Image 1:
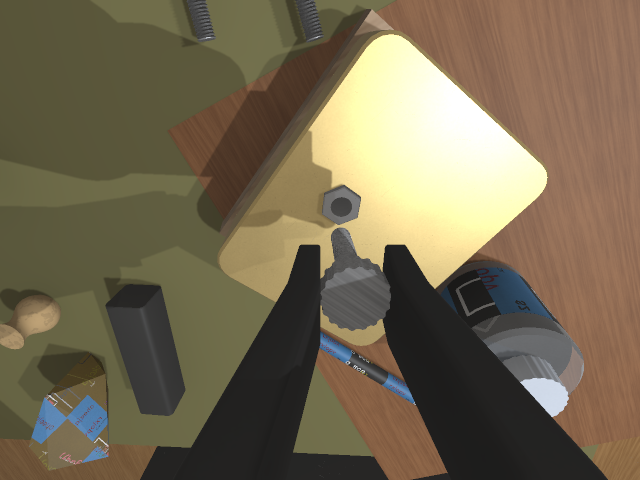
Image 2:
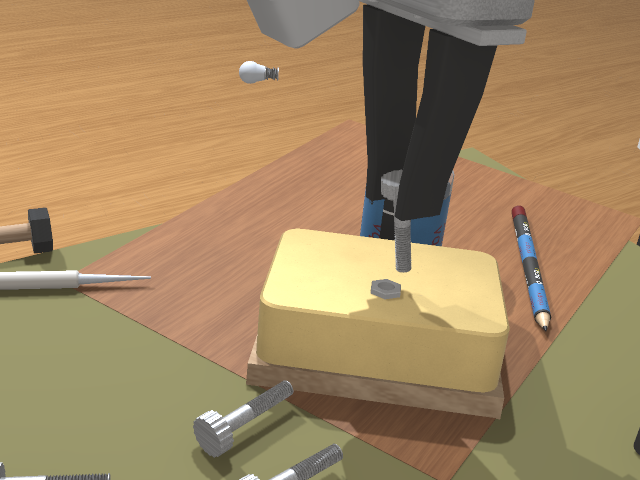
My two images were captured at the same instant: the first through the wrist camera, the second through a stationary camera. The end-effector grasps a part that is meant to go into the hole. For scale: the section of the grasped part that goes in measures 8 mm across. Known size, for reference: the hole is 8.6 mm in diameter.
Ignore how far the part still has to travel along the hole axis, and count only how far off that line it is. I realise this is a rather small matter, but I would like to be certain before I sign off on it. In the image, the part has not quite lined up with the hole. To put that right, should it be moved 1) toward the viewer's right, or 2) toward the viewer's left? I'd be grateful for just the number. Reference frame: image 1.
1
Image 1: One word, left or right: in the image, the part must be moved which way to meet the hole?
right
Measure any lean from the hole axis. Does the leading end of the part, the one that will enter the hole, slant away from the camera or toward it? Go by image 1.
away
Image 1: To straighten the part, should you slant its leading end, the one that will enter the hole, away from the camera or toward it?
toward
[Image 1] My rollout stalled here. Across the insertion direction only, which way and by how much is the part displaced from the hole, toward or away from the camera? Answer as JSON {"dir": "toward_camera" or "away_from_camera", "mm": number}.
{"dir": "away_from_camera", "mm": 8.8}
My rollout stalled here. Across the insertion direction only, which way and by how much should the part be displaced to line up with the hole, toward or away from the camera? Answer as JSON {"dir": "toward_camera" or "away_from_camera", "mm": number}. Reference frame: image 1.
{"dir": "toward_camera", "mm": 8.8}
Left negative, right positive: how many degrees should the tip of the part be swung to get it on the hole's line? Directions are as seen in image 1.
3°
